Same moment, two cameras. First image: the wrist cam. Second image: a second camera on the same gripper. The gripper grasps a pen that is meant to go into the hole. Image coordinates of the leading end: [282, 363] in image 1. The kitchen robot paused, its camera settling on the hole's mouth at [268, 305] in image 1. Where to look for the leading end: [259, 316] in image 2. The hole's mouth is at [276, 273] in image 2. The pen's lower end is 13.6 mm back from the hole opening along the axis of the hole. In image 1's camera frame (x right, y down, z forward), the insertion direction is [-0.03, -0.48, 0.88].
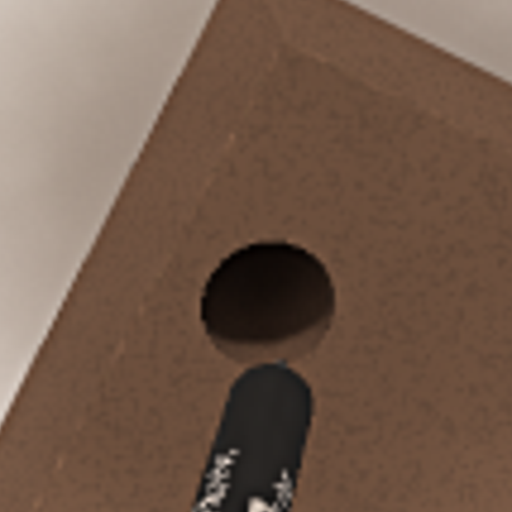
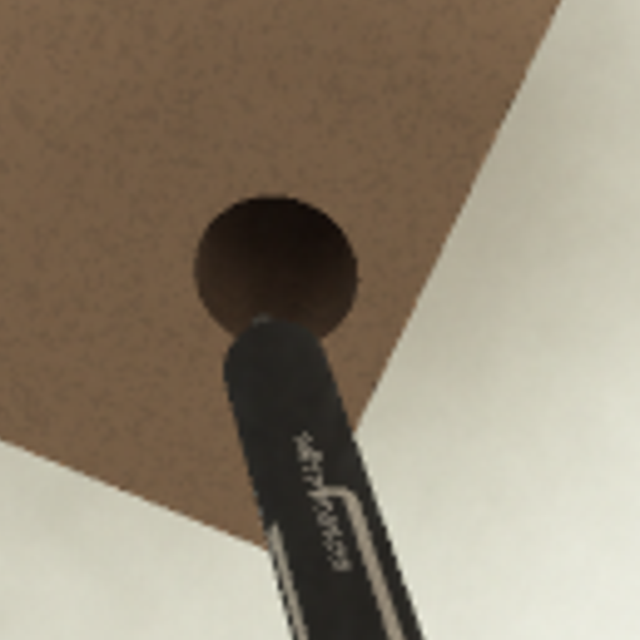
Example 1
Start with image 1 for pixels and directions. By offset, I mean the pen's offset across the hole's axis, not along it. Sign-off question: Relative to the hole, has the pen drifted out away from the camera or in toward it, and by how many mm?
Out away from the camera, 1.4 mm

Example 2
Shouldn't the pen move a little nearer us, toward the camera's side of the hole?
Yes

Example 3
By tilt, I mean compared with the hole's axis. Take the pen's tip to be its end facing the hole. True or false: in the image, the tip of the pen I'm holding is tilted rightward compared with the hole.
True

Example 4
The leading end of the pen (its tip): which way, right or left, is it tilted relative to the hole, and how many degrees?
Right, 11°

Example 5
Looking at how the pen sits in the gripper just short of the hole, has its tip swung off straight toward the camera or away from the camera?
Its tip has swung 4° away from the camera.

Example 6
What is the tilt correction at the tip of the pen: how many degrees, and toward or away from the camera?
4° toward the camera
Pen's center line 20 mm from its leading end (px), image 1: [261, 436]
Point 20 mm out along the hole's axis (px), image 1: [289, 374]
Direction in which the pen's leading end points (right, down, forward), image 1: [0.19, -0.46, 0.87]
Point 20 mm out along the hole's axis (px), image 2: [254, 361]
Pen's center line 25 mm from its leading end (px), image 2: [296, 437]
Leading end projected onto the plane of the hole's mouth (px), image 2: [274, 259]
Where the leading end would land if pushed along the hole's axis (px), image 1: [268, 317]
